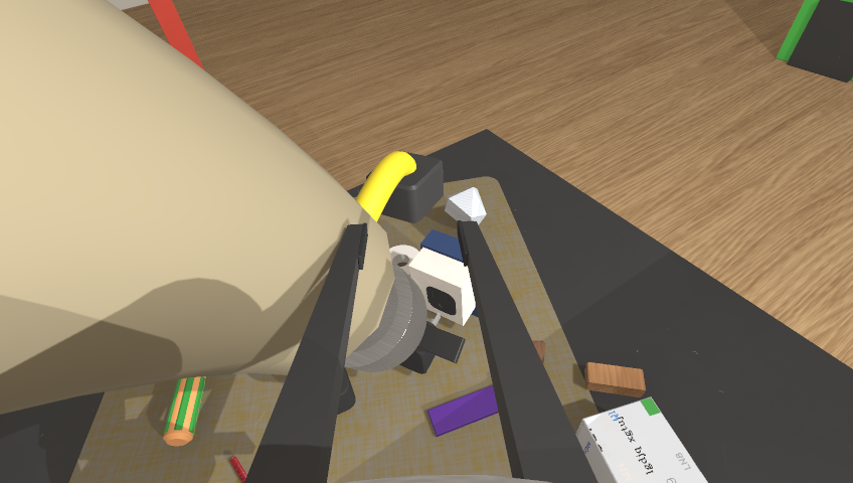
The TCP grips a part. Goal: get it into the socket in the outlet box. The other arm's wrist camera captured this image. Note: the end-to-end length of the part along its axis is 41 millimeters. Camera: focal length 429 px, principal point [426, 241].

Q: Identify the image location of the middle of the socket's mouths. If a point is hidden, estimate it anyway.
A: [441, 301]
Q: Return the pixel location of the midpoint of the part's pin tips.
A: [432, 315]
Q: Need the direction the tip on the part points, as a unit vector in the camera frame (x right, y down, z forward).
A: [0.45, -0.67, 0.59]
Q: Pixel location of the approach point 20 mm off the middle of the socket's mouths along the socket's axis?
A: [428, 319]
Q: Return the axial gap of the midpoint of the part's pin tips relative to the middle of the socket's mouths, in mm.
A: 13
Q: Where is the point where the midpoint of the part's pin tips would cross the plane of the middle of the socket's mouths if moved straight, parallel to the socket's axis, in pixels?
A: [441, 303]
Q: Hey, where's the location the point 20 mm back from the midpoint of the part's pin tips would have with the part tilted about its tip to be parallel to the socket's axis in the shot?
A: [419, 334]
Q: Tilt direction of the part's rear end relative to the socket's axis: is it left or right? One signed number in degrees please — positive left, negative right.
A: -5
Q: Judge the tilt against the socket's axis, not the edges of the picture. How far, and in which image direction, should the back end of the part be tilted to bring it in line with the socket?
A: 5° to the left
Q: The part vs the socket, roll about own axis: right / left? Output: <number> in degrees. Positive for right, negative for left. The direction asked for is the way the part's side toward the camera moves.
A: 0
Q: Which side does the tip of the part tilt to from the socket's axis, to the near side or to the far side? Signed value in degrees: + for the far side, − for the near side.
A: 2
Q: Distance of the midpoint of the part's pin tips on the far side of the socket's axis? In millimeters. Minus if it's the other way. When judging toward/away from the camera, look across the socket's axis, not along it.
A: 3
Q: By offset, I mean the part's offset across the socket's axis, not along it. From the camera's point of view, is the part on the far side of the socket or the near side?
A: The far side
